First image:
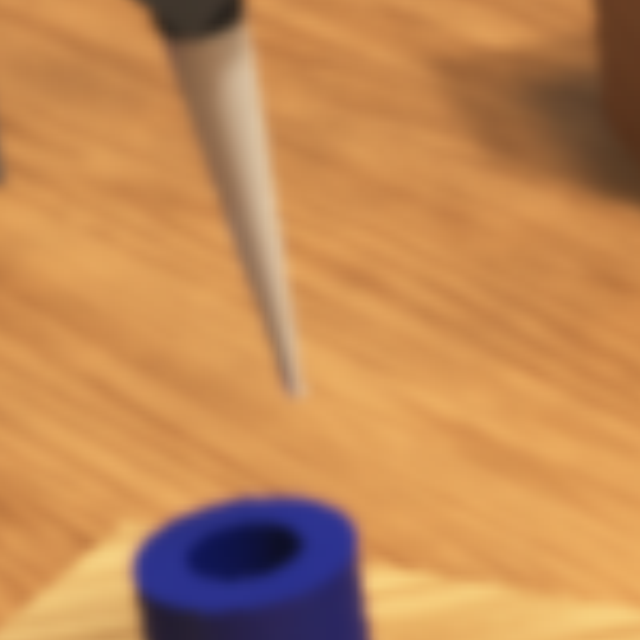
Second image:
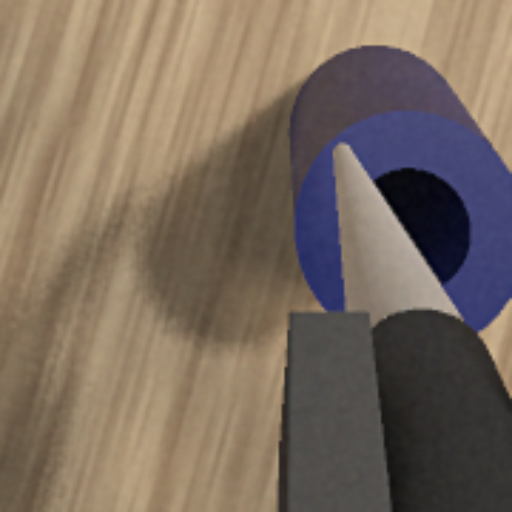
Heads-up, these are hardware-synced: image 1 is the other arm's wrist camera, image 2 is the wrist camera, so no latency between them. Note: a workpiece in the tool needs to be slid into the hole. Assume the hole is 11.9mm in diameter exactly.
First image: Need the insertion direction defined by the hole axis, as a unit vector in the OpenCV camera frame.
[0.06, 0.91, 0.41]

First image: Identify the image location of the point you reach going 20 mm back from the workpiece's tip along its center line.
x=253, y=228

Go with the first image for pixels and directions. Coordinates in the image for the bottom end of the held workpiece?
x=295, y=394

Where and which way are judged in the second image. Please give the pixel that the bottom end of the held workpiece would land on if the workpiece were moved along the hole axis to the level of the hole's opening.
x=336, y=128

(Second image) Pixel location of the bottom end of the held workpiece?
x=342, y=153

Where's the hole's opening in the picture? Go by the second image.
x=410, y=230

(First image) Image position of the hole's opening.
x=244, y=550

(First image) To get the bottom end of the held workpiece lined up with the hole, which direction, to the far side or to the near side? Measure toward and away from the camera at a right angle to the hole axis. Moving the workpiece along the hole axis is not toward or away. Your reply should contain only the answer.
Near side

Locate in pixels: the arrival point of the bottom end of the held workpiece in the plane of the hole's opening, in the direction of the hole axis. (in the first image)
x=309, y=495

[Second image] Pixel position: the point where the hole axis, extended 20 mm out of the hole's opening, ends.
x=431, y=292

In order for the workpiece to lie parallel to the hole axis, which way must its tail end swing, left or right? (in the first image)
Right

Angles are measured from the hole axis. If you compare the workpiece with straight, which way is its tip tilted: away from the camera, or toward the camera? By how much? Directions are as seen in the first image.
Away from the camera, 5 degrees

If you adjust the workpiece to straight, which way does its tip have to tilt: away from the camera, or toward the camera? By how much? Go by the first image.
Toward the camera, 5 degrees

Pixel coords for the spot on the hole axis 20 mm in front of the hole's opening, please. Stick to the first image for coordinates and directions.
x=217, y=374

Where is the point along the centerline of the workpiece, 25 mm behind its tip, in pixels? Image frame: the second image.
x=379, y=260

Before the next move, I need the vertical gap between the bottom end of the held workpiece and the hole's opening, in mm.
12
